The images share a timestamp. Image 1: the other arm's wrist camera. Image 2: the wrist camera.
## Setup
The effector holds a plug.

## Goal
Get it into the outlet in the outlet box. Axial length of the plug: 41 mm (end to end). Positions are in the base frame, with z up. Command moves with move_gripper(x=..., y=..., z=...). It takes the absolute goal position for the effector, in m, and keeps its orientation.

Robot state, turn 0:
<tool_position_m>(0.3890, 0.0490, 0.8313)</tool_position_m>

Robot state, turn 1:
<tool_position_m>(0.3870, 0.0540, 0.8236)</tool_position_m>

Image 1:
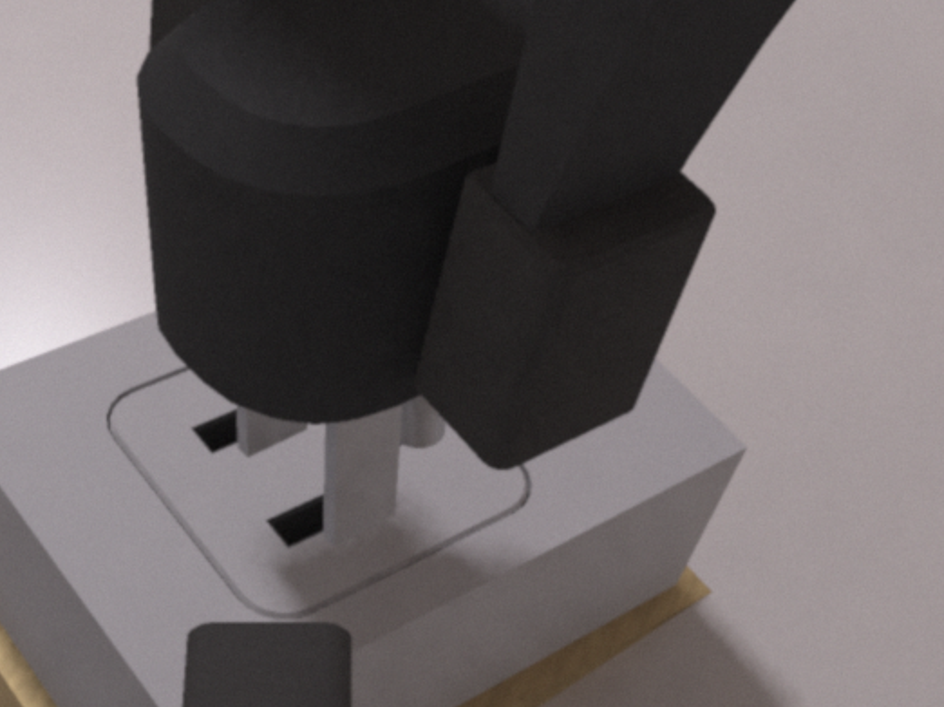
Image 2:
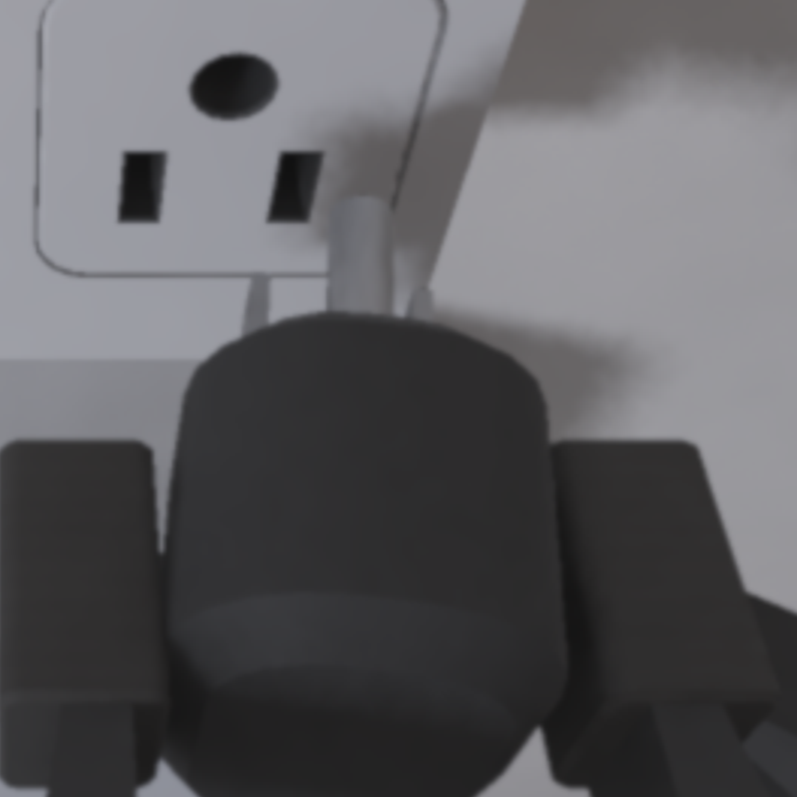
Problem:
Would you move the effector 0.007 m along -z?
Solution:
move_gripper(x=0.3870, y=0.0540, z=0.8166)
